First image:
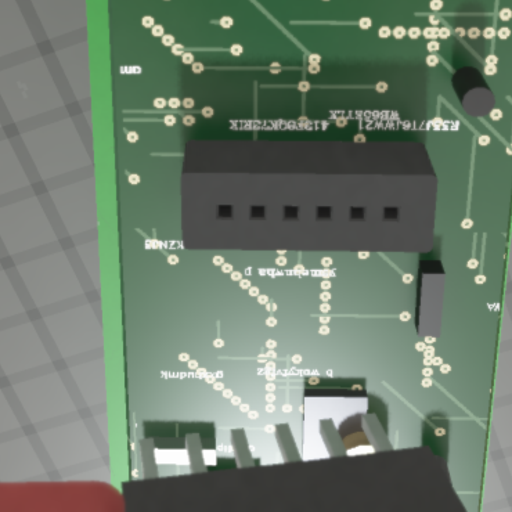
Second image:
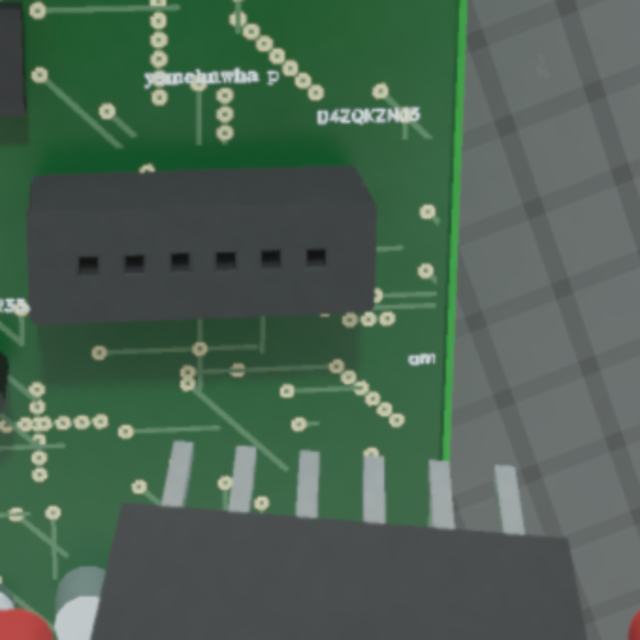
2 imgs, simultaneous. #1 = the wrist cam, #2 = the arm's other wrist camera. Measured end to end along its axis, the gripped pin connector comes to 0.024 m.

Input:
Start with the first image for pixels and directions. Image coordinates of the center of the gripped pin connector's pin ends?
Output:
(259, 432)

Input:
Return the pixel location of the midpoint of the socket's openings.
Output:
(307, 213)

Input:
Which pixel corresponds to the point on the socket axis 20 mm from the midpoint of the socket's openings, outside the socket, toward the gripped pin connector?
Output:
(320, 333)

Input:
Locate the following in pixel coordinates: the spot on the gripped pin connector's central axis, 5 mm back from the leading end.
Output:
(273, 474)

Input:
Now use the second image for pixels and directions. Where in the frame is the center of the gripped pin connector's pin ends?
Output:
(341, 461)

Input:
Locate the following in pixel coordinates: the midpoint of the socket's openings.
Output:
(203, 263)

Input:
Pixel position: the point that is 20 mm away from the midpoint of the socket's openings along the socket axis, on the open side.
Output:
(228, 401)

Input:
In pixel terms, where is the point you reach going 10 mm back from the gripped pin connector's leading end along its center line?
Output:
(338, 603)

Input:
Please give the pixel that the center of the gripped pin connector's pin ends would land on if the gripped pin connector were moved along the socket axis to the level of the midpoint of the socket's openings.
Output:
(272, 238)

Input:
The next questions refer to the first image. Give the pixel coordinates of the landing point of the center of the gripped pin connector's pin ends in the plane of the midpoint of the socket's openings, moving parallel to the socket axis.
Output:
(257, 227)

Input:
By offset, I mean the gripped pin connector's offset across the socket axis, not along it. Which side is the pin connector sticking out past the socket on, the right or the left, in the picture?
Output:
left

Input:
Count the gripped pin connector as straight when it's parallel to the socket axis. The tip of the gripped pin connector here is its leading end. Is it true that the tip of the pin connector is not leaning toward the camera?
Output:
Yes

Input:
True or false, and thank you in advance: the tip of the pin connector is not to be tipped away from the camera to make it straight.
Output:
True

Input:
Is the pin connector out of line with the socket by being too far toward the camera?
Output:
No

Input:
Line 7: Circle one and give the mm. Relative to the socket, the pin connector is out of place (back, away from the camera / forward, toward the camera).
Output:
Back, away from the camera, 1 mm

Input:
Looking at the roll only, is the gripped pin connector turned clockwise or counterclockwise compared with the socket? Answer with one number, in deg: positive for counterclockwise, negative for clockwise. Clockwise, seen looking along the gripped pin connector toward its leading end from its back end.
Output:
0

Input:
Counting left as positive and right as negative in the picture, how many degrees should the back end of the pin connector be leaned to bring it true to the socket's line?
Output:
11°

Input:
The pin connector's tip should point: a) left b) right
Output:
b

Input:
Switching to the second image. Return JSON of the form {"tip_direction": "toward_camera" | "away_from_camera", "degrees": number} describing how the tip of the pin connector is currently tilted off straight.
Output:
{"tip_direction": "toward_camera", "degrees": 5}

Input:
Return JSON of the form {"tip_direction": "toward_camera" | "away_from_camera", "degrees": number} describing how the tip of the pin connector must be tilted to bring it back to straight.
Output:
{"tip_direction": "away_from_camera", "degrees": 5}
